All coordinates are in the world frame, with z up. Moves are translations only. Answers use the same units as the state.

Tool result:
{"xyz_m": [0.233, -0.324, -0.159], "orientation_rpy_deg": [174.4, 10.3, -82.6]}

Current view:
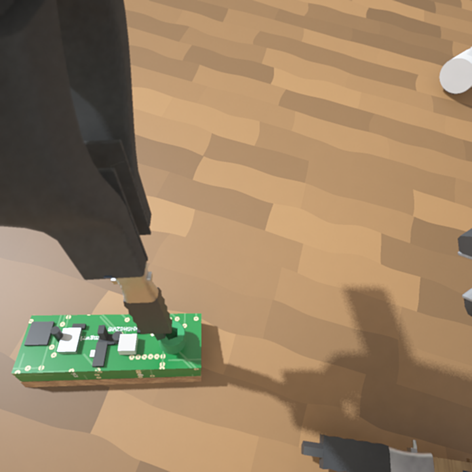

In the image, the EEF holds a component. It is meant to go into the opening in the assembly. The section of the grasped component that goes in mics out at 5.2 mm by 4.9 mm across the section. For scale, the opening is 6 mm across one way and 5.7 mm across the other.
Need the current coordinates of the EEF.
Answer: [0.233, -0.324, -0.159]
